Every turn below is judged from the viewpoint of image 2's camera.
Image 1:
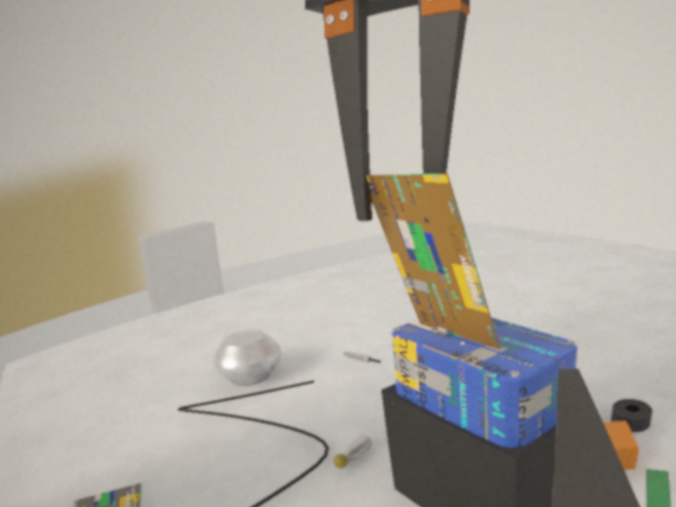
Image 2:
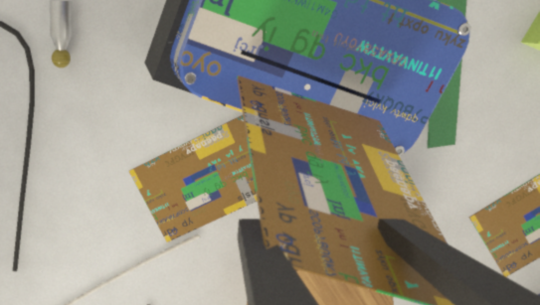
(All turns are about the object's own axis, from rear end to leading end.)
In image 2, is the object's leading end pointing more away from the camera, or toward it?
away

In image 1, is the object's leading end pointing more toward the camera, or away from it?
away

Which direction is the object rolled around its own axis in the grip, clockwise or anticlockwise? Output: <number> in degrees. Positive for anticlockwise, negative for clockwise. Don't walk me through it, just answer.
-16
